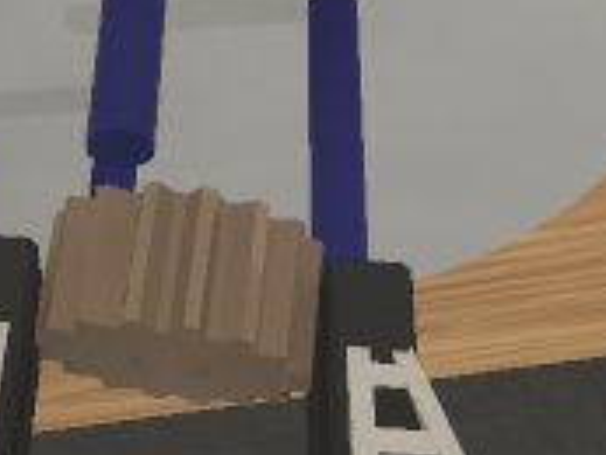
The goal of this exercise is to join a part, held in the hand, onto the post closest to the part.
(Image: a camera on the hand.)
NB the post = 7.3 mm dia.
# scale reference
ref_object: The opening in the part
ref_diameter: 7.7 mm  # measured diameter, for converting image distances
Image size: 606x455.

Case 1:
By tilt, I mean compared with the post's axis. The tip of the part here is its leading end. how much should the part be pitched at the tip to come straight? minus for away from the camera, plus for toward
-7°
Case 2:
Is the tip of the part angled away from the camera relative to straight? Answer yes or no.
no
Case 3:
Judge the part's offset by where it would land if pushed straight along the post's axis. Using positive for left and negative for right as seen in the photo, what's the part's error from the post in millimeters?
-8 mm
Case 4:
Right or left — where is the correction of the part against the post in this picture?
Left
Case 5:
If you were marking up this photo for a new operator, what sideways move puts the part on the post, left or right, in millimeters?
Left, 8 mm
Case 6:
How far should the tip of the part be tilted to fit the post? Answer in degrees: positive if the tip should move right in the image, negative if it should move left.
-4°
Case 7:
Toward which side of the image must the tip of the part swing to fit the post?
Left
